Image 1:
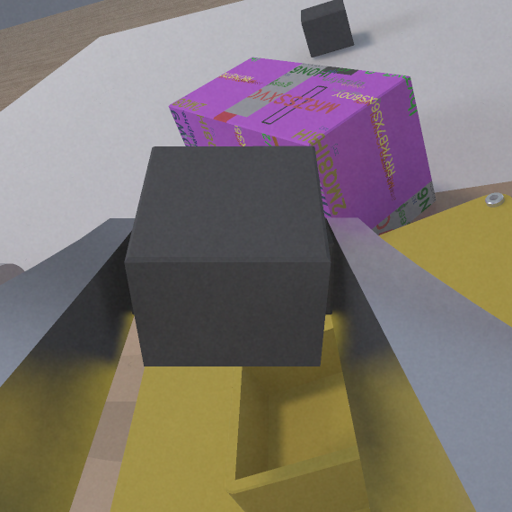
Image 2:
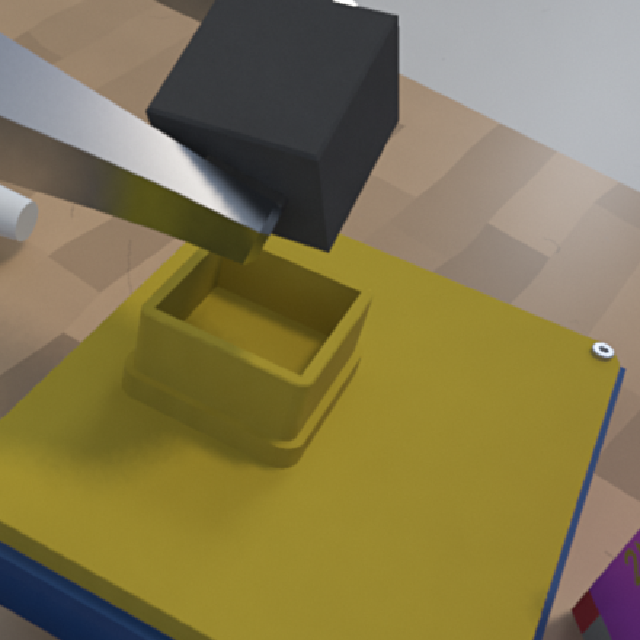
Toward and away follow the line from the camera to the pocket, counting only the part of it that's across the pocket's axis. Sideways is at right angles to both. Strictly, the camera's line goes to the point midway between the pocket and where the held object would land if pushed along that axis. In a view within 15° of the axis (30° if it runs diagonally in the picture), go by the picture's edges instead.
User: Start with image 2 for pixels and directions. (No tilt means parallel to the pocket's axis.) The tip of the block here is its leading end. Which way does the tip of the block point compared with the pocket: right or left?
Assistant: Right
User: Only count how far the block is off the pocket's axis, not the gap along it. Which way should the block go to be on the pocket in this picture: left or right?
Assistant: right
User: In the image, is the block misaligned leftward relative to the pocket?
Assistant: Yes
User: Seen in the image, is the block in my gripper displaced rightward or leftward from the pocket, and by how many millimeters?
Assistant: Leftward, 1.3 mm
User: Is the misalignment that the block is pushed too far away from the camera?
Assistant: Yes
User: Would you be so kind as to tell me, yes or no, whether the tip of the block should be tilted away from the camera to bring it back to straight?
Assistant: No
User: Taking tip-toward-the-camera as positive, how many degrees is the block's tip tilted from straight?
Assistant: -24 degrees
